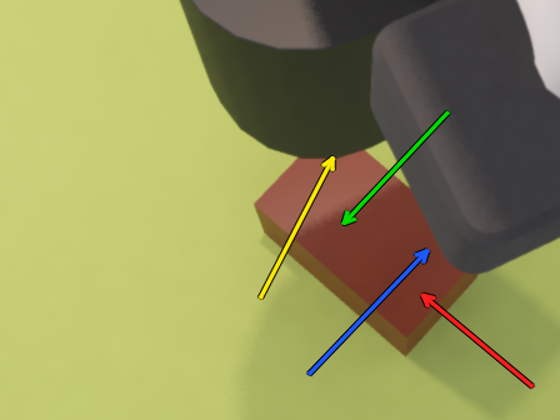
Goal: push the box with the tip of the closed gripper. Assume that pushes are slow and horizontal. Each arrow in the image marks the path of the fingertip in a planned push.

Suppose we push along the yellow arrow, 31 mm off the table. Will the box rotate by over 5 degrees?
Yes.
